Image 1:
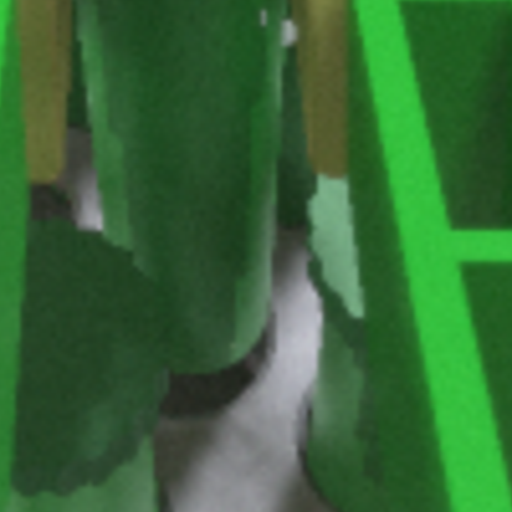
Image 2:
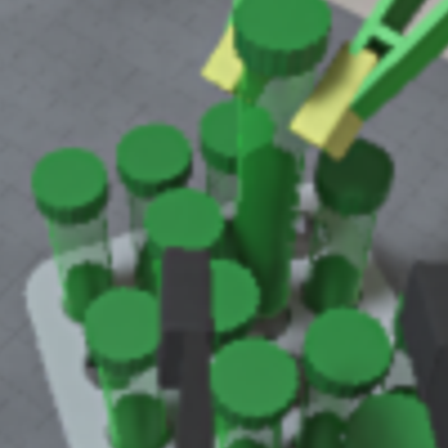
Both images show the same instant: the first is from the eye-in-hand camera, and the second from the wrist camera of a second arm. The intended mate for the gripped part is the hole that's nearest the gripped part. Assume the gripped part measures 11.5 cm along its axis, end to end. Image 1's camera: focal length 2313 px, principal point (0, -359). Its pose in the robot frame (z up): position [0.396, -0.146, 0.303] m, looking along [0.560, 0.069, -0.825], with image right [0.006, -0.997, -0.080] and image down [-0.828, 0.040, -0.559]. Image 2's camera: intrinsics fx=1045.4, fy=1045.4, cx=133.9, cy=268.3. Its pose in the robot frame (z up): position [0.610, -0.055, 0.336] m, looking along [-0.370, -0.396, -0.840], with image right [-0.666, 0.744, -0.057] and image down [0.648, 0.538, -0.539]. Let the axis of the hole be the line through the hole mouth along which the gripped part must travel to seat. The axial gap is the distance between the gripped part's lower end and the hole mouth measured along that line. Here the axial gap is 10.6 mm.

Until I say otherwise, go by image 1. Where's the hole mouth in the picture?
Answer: (186, 329)

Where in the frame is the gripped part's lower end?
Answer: (190, 297)

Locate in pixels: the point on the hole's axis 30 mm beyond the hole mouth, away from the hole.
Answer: (182, 232)

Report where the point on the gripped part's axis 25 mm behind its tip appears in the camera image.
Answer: (187, 211)

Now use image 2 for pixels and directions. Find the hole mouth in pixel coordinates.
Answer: (259, 316)

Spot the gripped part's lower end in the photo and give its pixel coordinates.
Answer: (259, 297)

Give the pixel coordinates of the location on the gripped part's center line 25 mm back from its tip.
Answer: (263, 251)

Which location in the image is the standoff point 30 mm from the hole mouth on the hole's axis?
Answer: (264, 263)

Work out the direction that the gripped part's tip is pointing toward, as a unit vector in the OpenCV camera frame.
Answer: [0.06, 0.54, 0.84]

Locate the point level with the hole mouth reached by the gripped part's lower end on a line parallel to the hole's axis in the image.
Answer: (258, 315)

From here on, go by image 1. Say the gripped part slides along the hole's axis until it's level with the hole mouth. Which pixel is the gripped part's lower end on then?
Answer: (191, 329)

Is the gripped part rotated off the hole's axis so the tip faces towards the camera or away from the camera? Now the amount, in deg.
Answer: 0°

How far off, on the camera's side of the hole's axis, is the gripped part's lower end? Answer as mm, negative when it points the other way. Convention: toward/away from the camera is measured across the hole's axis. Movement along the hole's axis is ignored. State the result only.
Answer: 0
